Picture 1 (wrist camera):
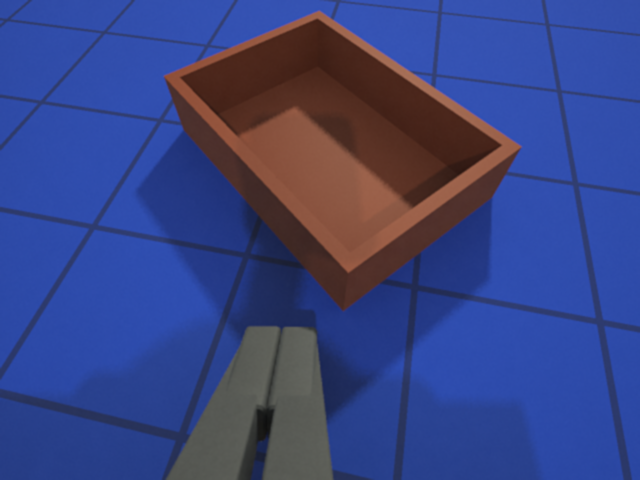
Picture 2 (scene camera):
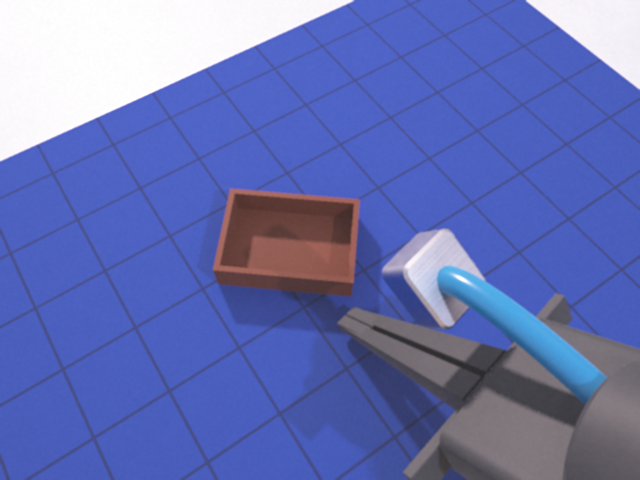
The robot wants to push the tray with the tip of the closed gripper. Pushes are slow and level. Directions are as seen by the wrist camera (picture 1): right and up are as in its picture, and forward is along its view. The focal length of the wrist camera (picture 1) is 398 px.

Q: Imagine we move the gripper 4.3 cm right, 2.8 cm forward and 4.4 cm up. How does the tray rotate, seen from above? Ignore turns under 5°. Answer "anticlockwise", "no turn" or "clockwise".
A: anticlockwise
